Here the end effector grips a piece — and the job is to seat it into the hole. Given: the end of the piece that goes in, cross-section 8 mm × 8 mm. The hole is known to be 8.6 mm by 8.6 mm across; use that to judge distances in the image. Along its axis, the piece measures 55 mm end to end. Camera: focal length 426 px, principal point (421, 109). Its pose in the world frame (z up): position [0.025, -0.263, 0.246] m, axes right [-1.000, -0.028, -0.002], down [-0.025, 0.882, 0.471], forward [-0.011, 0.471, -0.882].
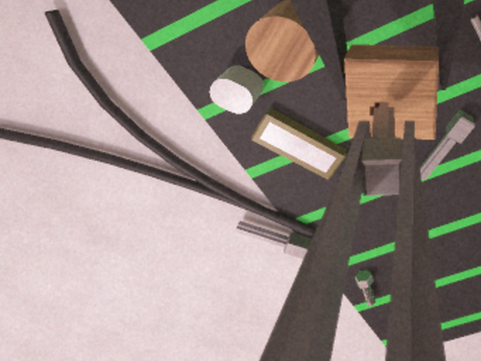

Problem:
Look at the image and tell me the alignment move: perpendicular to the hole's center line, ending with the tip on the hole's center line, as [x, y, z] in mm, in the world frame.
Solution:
[2.4, 3.3, 0.1]
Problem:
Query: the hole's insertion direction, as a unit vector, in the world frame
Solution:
[0.00, 0.02, -1.00]
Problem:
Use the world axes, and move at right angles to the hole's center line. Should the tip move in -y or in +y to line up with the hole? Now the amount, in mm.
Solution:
3 mm +y
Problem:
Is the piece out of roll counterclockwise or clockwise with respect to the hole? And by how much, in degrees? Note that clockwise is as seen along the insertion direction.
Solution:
1.6° counterclockwise
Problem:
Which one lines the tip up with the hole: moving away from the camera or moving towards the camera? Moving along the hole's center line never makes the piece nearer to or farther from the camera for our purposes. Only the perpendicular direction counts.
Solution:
Away
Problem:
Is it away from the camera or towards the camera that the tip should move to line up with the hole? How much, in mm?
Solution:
4 mm away
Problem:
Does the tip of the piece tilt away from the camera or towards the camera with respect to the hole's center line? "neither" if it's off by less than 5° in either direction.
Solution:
Away
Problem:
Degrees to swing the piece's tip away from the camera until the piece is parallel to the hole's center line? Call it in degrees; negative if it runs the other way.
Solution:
-8.0
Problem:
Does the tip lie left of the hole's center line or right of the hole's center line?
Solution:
Right
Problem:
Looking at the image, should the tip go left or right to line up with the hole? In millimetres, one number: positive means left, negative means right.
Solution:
2
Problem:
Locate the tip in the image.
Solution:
(384, 112)
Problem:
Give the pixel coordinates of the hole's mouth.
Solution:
(379, 111)
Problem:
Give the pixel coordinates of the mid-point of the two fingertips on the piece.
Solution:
(387, 129)
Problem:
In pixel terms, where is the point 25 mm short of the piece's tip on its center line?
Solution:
(383, 136)
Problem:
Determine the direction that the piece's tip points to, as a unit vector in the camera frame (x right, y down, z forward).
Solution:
[-0.07, -0.34, 0.94]
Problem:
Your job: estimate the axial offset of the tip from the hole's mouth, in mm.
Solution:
7
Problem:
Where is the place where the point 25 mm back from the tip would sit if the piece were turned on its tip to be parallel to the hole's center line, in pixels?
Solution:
(378, 144)
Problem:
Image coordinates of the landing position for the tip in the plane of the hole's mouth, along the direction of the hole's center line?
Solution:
(385, 104)
